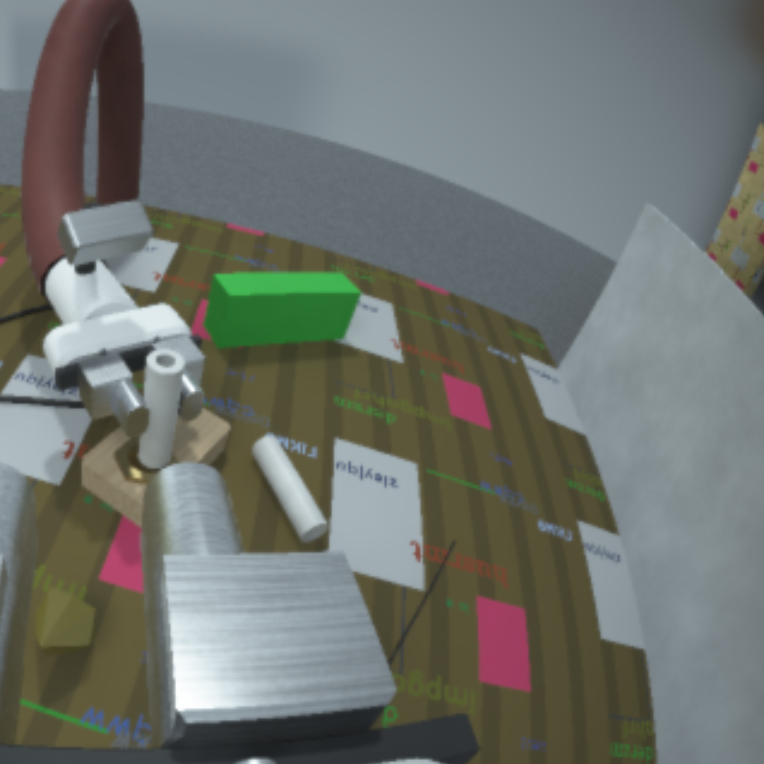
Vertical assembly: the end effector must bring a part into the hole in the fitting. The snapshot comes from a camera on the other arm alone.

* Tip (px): (154,455)
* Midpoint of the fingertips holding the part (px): (166,414)
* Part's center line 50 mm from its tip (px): (161,395)
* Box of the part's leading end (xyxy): [138, 443, 170, 468]
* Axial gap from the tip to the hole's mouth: 2 mm
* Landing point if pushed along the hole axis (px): (154,458)
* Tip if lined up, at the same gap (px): (147,455)
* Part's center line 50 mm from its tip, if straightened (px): (166,394)
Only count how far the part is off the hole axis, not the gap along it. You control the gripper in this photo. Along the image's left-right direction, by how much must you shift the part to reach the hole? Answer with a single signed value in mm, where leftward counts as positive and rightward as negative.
+5 mm
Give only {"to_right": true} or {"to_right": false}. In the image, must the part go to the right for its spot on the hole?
{"to_right": false}
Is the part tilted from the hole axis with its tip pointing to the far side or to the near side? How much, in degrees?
Far side, 1.7 deg
